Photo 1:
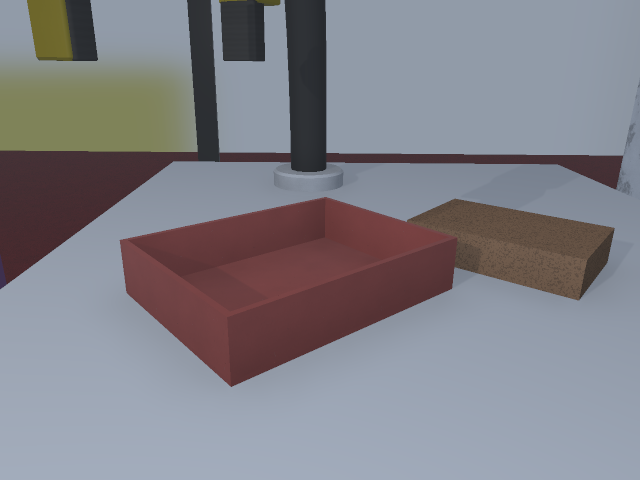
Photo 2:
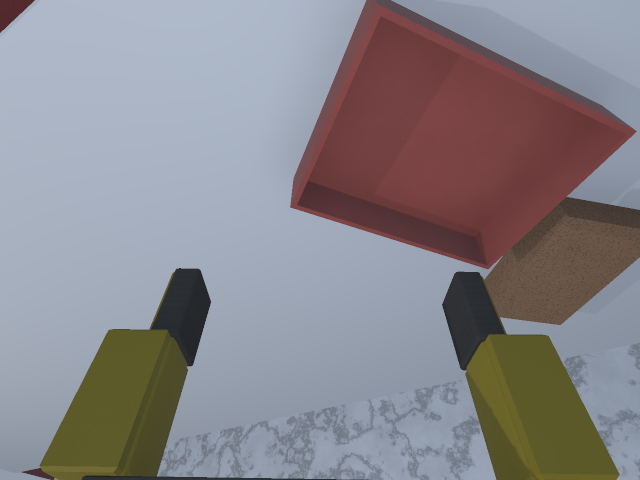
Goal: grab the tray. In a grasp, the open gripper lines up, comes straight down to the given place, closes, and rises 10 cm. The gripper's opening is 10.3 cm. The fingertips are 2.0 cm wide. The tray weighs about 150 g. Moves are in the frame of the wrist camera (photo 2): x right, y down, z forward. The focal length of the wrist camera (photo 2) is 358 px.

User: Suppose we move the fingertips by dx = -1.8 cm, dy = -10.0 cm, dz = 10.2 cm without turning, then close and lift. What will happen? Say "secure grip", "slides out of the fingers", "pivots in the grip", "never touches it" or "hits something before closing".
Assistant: secure grip
